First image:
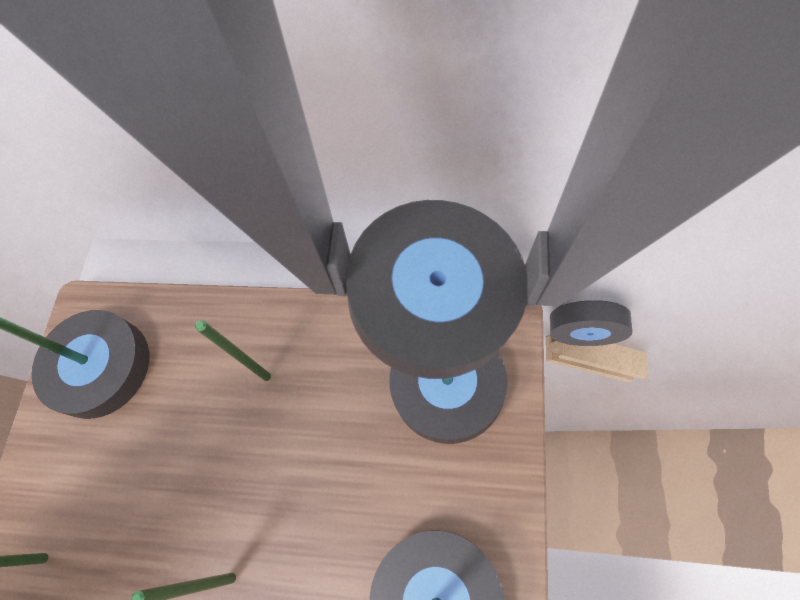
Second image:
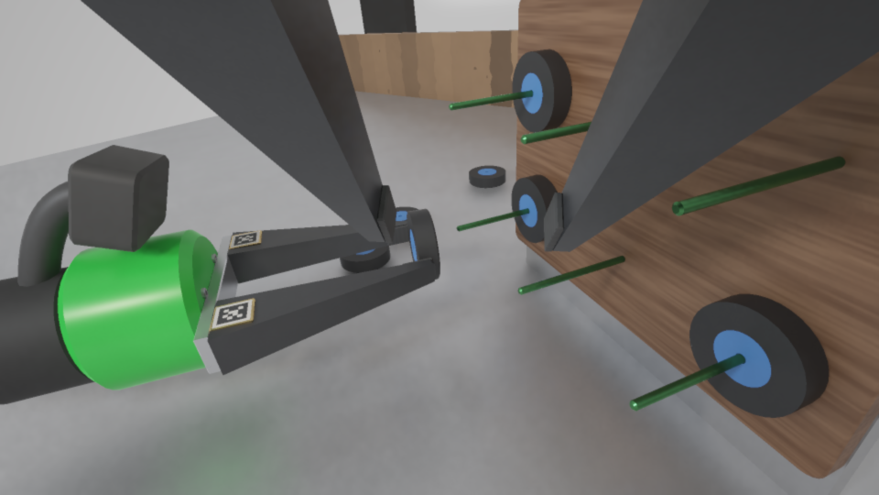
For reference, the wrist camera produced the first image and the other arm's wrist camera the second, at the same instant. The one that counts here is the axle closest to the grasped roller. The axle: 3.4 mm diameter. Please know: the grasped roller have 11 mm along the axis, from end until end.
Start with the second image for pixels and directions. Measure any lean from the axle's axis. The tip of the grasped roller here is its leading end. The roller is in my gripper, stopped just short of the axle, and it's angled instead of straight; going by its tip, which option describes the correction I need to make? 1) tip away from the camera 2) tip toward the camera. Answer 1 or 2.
1

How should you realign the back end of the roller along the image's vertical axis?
Tilt it down

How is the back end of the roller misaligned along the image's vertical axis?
Tilted up

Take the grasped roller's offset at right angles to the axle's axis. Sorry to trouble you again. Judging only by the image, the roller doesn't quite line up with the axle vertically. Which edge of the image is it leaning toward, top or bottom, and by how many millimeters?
Bottom, 5 mm

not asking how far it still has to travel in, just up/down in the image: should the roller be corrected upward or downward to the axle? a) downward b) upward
b

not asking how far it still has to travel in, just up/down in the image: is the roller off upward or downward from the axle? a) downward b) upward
a
